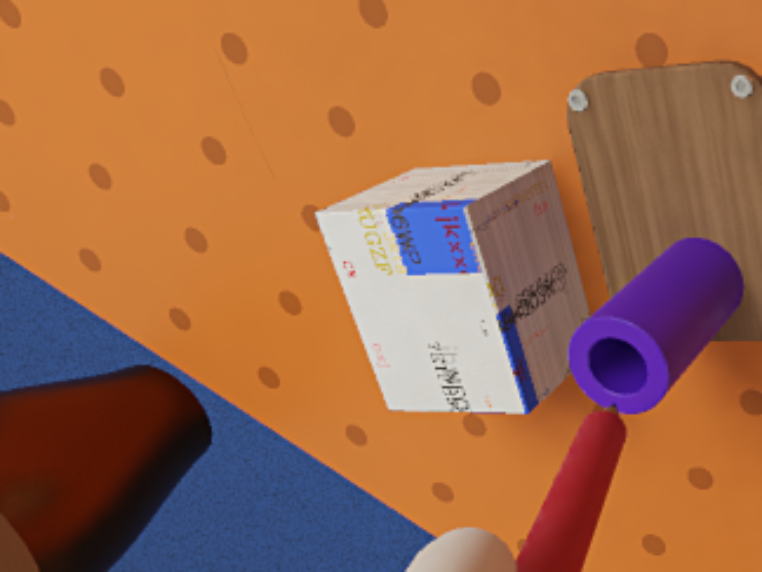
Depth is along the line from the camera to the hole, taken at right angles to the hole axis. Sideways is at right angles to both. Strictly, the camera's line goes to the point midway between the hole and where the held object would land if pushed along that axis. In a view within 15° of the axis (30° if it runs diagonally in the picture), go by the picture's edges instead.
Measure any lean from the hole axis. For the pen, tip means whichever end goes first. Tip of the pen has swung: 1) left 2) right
1
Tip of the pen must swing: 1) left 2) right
2
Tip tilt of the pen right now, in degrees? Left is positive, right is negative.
+7°
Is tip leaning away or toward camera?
away
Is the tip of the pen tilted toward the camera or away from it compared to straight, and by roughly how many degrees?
Away from the camera, 21°
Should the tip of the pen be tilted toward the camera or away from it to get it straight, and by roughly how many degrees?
Toward the camera, 21°
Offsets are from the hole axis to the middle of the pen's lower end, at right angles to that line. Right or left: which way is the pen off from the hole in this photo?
It's off to the right.
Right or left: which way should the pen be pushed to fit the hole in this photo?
It should be pushed to the left.
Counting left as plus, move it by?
5.0 mm
